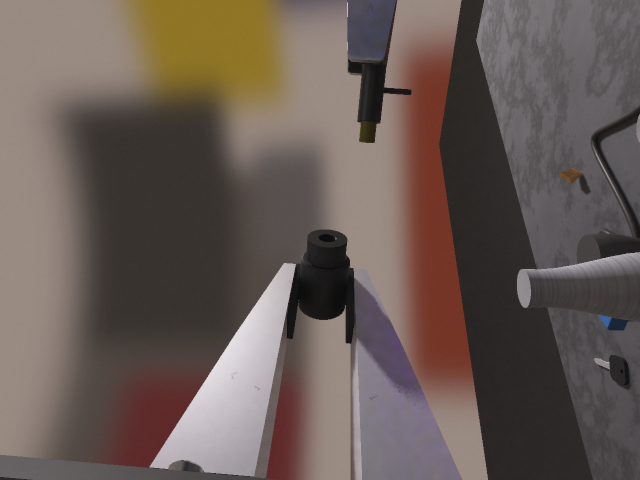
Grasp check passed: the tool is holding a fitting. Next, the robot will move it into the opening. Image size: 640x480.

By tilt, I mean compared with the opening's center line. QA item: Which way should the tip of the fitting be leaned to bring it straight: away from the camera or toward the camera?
The tip should be leaned 16° away from the camera.

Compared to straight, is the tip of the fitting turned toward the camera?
Yes

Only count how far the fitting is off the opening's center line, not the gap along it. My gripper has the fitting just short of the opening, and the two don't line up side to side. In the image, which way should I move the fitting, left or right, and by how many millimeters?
Left, 8.3 mm

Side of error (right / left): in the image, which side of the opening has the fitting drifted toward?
Right

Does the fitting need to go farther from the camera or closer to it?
Closer to the camera, by 12.9 mm.
